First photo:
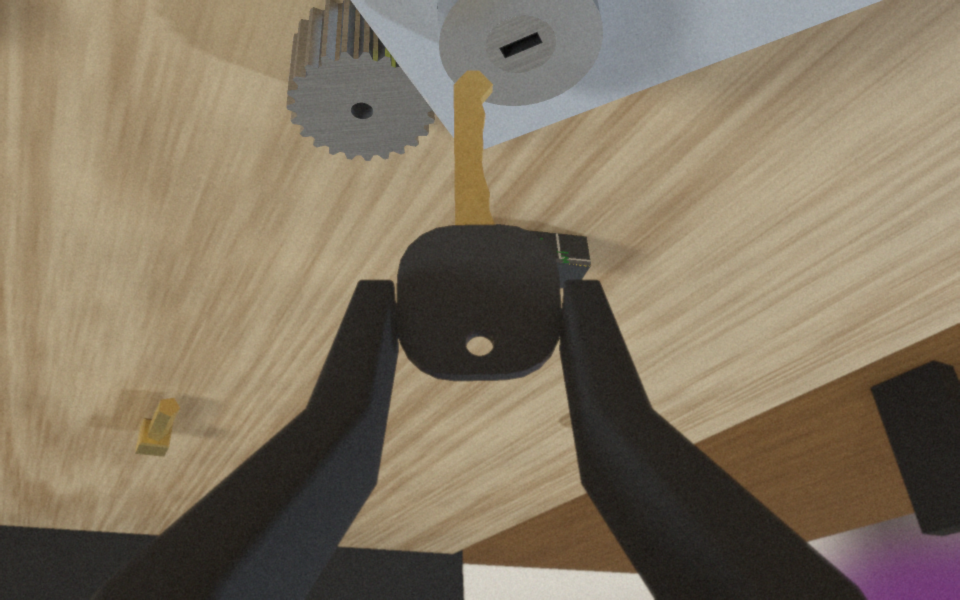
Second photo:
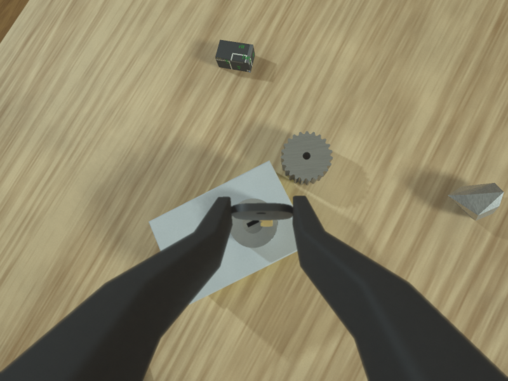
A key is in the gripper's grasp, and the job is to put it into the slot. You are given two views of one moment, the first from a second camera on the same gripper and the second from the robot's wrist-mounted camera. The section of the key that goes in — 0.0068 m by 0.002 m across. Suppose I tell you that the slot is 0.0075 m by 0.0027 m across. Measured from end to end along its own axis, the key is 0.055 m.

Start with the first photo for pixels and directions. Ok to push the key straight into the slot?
Not yet. Swing the key's tail end 2.5 degrees to the right and 6.5 degrees nearer to the camera, pivoting on its tip. Twist it 25.9 degrees anticlockwise, as seen from its tail end. Move the key 8.9 mm to the right and 2.2 mm further from the camera. Then push it straight in.

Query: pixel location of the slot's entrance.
[520, 45]

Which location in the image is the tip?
[473, 74]

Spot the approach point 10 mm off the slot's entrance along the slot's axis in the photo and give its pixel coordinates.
[525, 84]

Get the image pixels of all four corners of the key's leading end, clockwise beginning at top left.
[467, 70], [478, 70], [478, 78], [467, 78]

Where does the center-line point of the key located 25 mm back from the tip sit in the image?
[476, 198]

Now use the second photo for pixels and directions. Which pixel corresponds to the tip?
[266, 224]

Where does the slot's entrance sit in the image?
[252, 222]

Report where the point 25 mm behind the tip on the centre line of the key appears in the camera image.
[264, 218]

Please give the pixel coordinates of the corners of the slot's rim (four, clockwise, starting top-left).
[246, 223], [257, 218], [259, 222], [248, 227]

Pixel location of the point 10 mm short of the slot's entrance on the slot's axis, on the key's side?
[250, 222]

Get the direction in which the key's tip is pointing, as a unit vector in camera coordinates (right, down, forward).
[0.06, 0.25, 0.97]

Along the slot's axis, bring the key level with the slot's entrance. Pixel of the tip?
[267, 224]

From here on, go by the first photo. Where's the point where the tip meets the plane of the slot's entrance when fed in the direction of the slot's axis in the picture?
[470, 41]

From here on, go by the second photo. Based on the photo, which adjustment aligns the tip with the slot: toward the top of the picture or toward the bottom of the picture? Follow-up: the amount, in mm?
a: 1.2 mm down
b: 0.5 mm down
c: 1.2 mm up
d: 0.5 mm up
c

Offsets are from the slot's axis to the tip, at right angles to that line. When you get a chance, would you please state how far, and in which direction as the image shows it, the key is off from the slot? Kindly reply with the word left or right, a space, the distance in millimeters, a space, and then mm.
right 9.1 mm

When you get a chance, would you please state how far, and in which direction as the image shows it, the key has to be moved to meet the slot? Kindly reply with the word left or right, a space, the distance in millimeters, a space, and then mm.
left 9.1 mm
